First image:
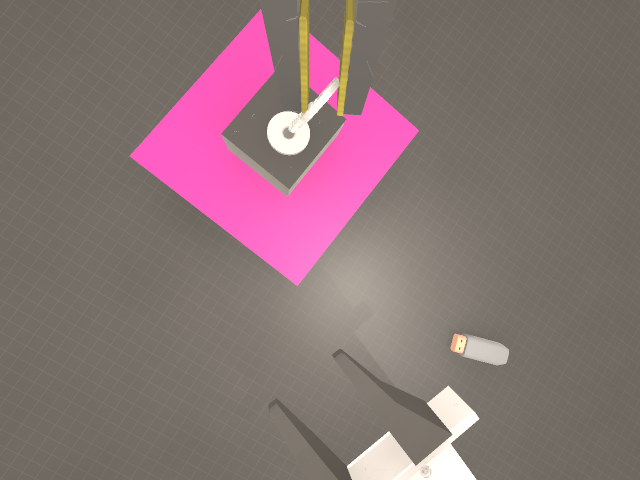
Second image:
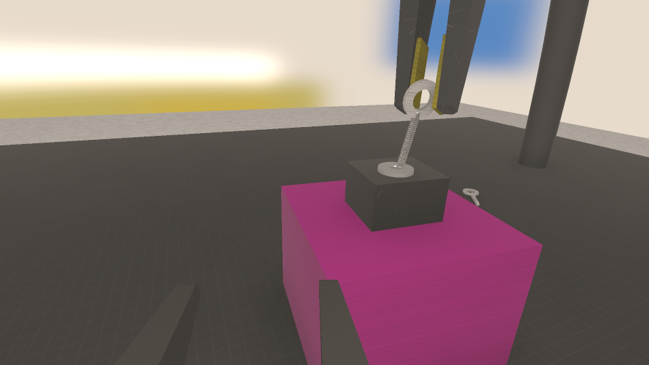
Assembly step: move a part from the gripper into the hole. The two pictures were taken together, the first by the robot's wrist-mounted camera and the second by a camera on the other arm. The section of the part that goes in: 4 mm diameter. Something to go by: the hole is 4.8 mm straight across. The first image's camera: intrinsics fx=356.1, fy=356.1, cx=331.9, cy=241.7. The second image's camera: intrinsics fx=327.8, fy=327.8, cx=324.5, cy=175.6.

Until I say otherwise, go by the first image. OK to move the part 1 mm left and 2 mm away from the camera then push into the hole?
Not yet. That move goes the wrong way. Swing the part's tail end 12° left, pivoting on its bottom. Move the part 1 mm left and 2 mm towards the camera. Then slide it straight in.
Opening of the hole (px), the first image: (288, 132)
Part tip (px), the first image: (292, 128)
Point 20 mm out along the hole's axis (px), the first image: (291, 115)
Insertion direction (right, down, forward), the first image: [-0.16, 0.01, 0.99]
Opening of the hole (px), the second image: (395, 167)
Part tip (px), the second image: (400, 166)
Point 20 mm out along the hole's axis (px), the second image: (400, 128)
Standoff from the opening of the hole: 1 mm
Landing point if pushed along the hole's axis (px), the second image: (400, 167)
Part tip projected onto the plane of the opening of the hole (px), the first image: (292, 128)
